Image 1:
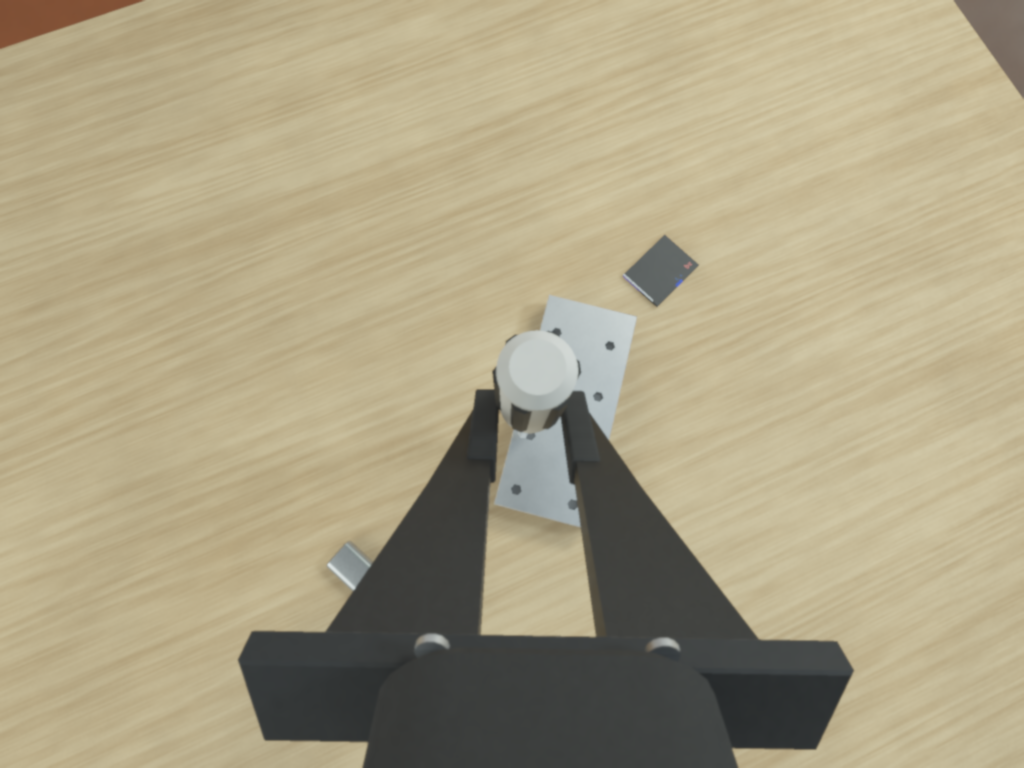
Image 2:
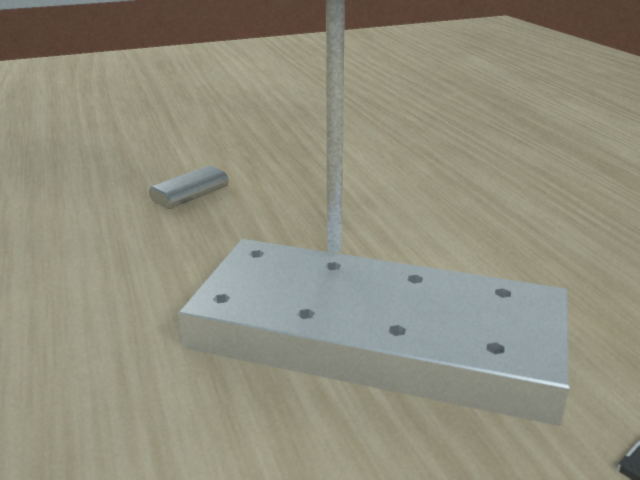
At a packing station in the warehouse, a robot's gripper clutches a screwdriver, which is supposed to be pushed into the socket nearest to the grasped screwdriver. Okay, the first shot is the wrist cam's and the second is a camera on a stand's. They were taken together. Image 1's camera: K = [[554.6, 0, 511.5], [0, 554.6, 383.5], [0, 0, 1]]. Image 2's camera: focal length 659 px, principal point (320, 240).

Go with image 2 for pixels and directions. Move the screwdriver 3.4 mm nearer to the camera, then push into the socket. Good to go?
No. Twist the screwdriver 13.7° clockwise, as seen from its back end. Then make that move, and push it straight in.
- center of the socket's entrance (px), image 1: (530, 435)
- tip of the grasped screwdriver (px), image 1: (523, 433)
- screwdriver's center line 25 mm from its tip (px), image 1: (524, 426)
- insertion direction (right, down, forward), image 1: [-0.01, 0.21, 0.98]
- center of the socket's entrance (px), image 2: (333, 266)
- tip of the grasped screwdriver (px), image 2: (334, 249)
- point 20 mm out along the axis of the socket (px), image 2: (333, 208)
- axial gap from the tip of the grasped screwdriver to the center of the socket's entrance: 3.8 mm
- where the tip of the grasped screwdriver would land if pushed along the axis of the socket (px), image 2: (334, 260)
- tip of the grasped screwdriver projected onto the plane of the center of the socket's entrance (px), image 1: (522, 434)
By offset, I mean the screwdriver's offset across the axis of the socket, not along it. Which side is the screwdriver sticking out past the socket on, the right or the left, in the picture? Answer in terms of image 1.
left
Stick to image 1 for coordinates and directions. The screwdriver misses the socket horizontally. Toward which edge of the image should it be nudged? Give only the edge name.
right
